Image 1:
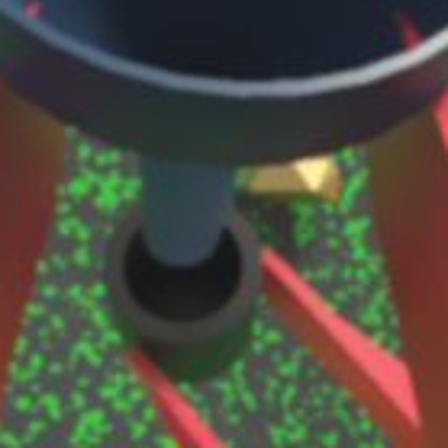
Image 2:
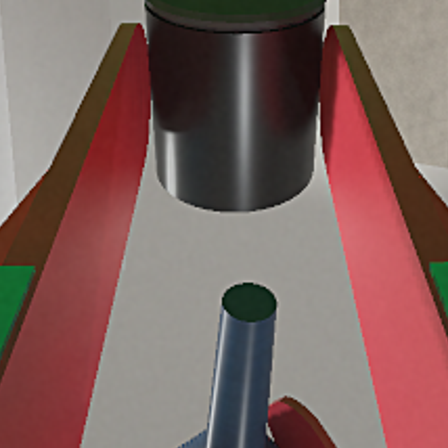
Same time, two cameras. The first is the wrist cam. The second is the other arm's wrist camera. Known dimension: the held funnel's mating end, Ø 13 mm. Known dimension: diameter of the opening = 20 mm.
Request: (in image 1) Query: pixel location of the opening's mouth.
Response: (183, 264)
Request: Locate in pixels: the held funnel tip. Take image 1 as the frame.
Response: (181, 230)
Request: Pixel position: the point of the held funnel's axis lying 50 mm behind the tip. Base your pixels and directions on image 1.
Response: (207, 29)
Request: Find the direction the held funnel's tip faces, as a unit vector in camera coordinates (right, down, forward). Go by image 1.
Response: [-0.14, 0.41, 0.90]
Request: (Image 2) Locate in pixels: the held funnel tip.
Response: (249, 301)
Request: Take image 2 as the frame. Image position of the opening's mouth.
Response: (235, 164)
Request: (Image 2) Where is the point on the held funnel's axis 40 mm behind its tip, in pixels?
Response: (235, 442)
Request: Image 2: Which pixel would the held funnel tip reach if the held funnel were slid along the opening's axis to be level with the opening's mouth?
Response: (251, 177)
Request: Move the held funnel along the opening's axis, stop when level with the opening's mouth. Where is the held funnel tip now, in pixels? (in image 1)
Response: (185, 292)
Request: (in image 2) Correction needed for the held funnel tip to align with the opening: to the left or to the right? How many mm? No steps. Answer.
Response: left, 2.8 mm
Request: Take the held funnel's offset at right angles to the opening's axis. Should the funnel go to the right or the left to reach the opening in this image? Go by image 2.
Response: The left
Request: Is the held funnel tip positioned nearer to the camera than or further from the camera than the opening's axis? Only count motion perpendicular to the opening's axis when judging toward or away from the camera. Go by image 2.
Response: nearer
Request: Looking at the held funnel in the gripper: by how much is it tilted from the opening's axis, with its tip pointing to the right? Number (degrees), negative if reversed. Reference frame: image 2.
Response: 4
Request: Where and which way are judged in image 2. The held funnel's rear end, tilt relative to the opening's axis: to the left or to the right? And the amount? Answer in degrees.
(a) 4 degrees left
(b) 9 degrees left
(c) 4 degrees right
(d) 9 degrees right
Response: a
